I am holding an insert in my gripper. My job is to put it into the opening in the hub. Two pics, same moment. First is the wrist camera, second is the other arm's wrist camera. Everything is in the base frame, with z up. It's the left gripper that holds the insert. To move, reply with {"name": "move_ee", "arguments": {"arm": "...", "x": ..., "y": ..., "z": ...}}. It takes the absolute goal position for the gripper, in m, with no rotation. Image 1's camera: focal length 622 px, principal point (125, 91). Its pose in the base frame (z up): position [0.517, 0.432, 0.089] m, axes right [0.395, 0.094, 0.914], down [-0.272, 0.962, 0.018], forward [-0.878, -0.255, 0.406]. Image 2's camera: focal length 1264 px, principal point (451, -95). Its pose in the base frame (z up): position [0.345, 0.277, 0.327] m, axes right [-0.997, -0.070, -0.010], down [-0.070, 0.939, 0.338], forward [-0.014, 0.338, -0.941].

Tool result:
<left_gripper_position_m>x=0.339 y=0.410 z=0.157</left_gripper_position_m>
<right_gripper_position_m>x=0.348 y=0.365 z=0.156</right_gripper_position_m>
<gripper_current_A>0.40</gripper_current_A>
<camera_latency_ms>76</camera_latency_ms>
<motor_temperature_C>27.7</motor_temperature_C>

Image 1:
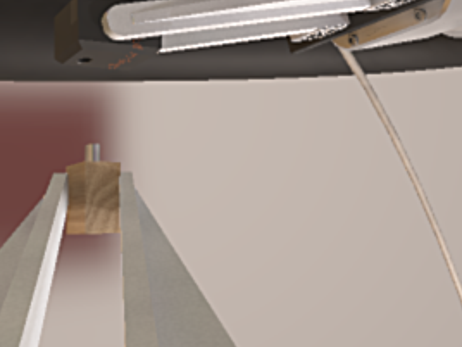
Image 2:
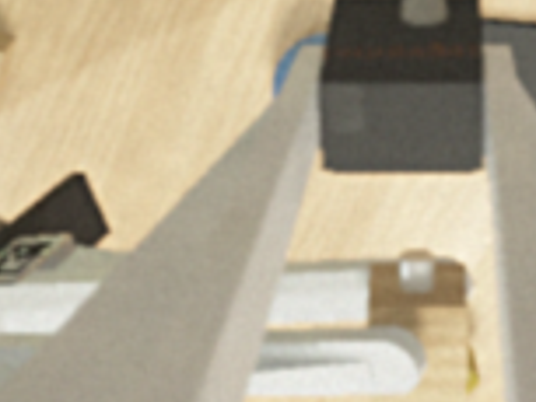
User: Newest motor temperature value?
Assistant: 27.7 C

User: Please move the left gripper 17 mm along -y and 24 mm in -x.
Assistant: {"name": "move_ee", "arguments": {"arm": "left", "x": 0.315, "y": 0.393, "z": 0.157}}

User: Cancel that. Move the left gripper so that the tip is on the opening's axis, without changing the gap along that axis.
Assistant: {"name": "move_ee", "arguments": {"arm": "left", "x": 0.338, "y": 0.410, "z": 0.155}}
